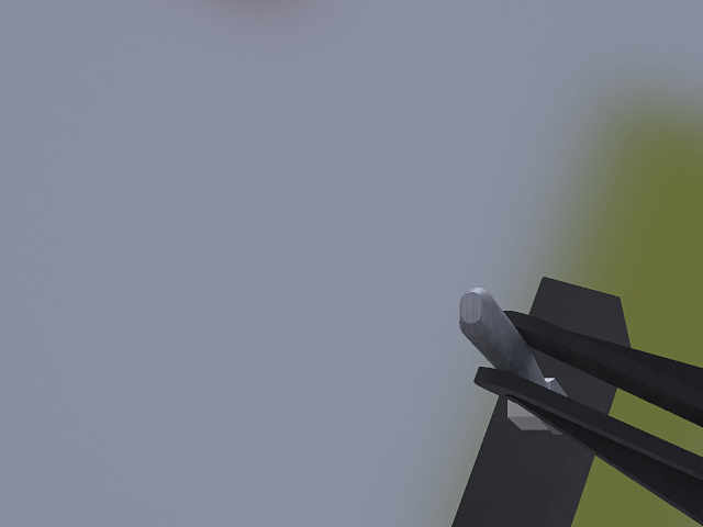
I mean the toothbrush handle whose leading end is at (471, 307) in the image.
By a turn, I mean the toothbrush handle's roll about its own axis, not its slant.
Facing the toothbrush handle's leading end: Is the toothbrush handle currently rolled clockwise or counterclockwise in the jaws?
Counterclockwise
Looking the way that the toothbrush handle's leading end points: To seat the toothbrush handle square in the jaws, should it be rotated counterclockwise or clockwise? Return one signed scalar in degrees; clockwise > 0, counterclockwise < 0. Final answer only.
-18
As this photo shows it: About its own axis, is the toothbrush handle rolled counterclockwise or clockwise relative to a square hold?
Counterclockwise
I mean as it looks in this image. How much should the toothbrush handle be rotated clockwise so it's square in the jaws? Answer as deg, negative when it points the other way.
+18
